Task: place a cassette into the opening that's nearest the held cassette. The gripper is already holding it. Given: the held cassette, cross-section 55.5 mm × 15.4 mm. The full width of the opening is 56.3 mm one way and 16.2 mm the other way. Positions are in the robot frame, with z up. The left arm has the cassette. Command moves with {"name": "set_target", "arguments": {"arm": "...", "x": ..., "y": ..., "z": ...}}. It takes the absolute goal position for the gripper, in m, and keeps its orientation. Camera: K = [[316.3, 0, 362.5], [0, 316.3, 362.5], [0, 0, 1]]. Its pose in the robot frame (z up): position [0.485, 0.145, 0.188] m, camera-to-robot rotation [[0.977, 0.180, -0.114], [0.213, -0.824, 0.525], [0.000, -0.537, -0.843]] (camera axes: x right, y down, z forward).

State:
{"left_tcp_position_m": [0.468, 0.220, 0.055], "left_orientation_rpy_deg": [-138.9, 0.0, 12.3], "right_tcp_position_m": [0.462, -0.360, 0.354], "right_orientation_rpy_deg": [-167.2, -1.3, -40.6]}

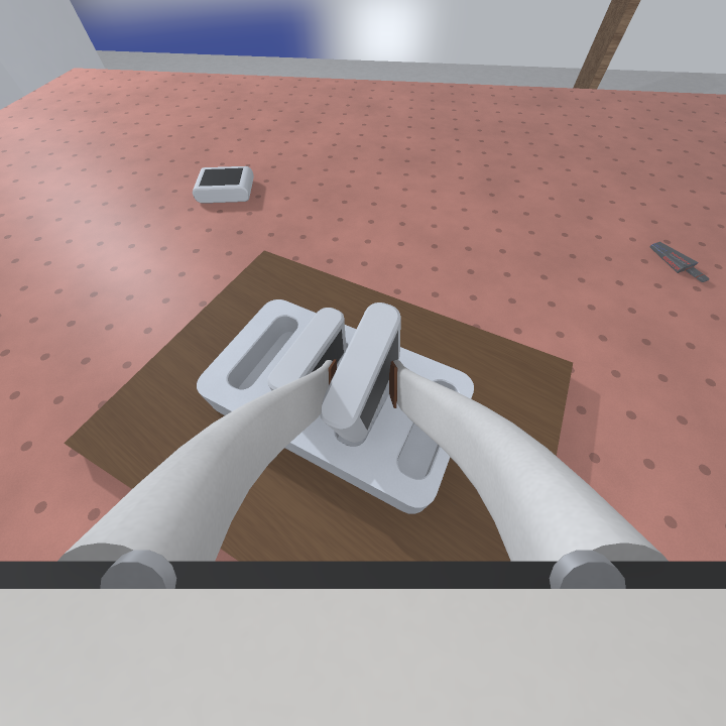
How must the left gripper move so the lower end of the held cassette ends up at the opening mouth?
{"name": "set_target", "arguments": {"arm": "left", "x": 0.468, "y": 0.220, "z": 0.047}}

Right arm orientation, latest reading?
[-167.2, -1.3, -40.6]
